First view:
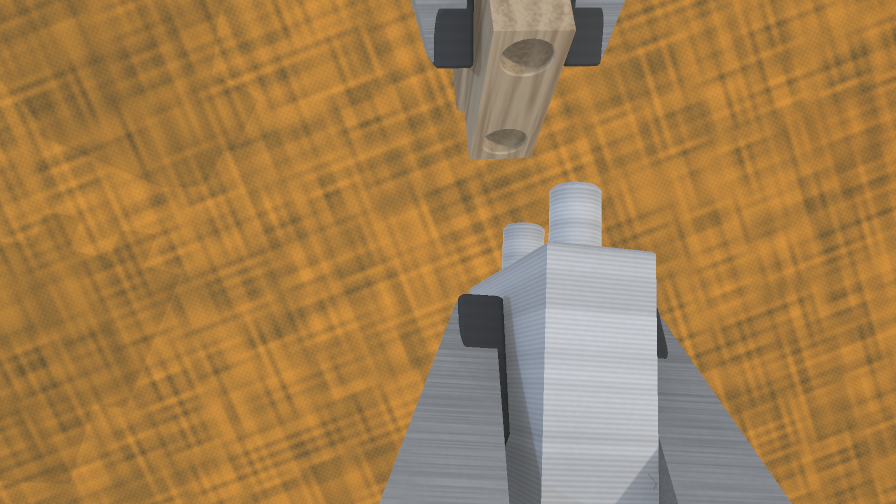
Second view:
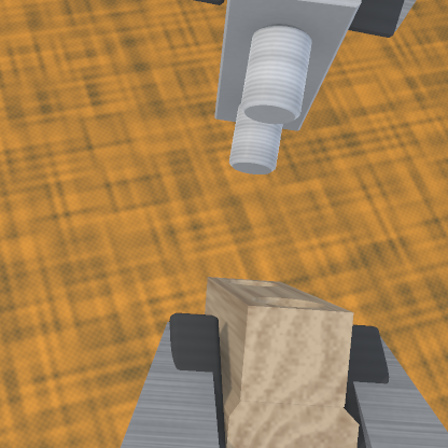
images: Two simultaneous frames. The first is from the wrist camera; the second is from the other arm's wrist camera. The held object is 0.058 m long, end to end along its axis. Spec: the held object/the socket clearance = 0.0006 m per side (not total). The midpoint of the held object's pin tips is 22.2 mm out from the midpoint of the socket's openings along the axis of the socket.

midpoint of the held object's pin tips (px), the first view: (546, 209)
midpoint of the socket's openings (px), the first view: (514, 104)
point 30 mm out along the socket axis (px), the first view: (535, 251)
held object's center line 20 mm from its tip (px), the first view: (544, 324)
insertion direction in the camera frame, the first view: [-0.08, -0.92, 0.38]
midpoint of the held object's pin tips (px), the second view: (259, 145)
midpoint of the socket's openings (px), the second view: (267, 291)
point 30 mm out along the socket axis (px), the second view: (284, 94)
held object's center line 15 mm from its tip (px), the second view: (274, 52)
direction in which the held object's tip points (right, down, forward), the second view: [-0.18, 0.98, -0.11]
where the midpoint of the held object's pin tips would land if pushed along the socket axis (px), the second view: (247, 290)
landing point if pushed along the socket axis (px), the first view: (531, 103)
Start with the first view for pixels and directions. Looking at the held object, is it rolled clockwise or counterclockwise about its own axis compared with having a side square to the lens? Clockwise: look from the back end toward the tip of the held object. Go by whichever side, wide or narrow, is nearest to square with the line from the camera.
clockwise
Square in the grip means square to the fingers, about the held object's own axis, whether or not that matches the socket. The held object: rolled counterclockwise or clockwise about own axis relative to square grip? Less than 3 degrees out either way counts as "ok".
clockwise
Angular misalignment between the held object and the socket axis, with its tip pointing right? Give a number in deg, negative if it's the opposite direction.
9
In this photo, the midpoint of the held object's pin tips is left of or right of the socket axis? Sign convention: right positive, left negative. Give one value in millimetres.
3.0
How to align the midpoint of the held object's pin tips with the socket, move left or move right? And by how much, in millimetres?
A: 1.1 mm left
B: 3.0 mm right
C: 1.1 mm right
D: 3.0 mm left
D
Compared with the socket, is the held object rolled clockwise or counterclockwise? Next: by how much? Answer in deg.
7 degrees clockwise
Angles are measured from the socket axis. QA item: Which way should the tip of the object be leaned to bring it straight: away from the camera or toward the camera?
The tip should be leaned 9° away from the camera.
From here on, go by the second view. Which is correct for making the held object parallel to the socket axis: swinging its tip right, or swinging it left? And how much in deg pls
4 degrees right
